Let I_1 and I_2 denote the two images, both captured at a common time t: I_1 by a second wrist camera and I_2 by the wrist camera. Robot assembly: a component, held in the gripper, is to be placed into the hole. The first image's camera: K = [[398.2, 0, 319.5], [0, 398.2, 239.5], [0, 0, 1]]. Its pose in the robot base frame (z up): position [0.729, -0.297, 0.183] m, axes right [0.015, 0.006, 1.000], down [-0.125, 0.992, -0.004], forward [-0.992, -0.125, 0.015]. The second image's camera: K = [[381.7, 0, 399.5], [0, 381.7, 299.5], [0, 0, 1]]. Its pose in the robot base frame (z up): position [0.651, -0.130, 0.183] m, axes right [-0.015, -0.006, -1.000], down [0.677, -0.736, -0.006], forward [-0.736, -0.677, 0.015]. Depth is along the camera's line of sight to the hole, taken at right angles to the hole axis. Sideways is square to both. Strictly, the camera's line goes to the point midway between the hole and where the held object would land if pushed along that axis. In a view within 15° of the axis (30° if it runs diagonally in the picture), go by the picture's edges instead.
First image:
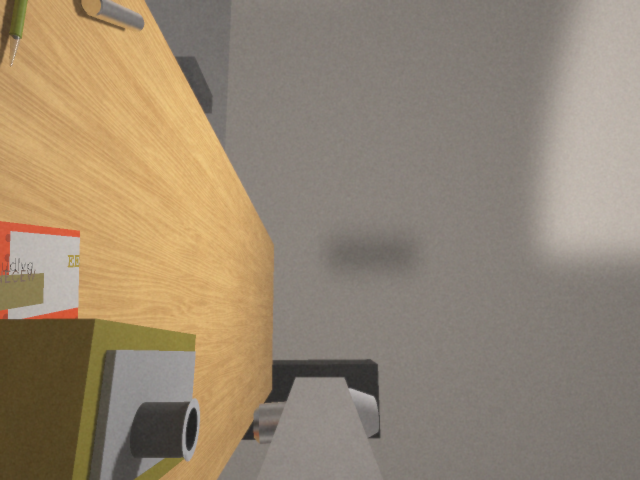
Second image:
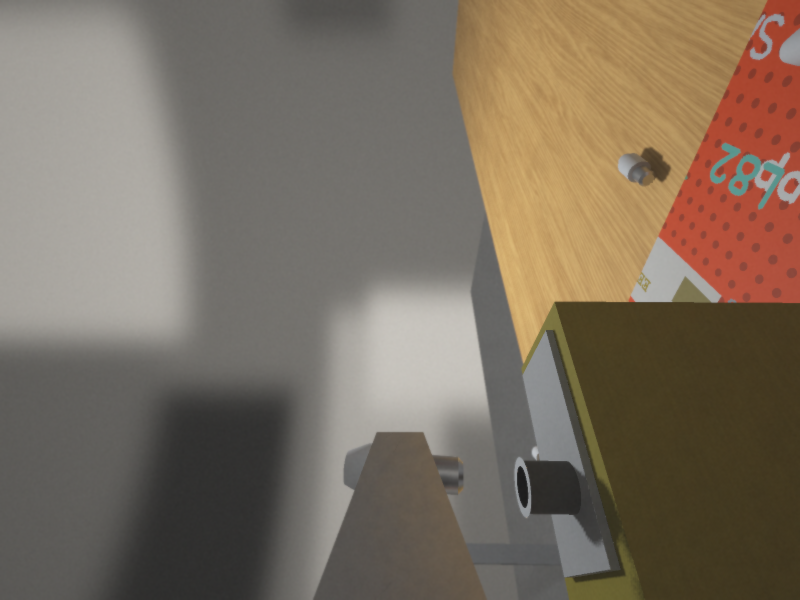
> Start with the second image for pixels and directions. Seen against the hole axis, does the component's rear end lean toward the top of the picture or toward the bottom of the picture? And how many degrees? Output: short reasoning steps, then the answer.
Tip at [462, 475]
30 mm back along its center line: [371, 469]
If it were straight, that would be at [370, 474]
The difference has a component of 5.7 px toward the top of the picture
At about 3.34 px/mm, that's 5.7 / 3.34 = 1.7 mm
Its rear end leans asin(1.7 / 30) = 3° that way, so its tip points toward the bottom of the picture
So: up, 3 deg
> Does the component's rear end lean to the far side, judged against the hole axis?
yes
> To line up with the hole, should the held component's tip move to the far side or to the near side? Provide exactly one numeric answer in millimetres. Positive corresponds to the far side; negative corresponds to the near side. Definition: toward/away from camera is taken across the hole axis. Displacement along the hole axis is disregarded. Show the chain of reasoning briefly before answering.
The second image: tip at [462, 475], hole at [522, 486]
The first image: tip at [254, 424], hole at [191, 428]
Let g be the gap along the axis, d the offset away from the second image's camera, and s the offset downward in the second image
s ≈ -2.9 mm
In the second image it looks 18.1 mm out along the axis: 0.96 g + 0.27 d = 18.1
In the first image it looks -1.1 mm across the axis (down is positive): -1.0 d - 0.07 s = -1.1
Solving: g = 18.5 mm, d = 1.3 mm
So: -1.3
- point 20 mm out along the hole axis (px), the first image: [258, 428]
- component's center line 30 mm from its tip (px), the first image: [349, 416]
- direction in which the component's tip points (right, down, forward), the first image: [-0.99, 0.04, -0.10]
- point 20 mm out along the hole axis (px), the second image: [459, 485]
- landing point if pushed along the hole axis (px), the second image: [520, 476]
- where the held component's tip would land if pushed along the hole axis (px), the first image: [194, 424]
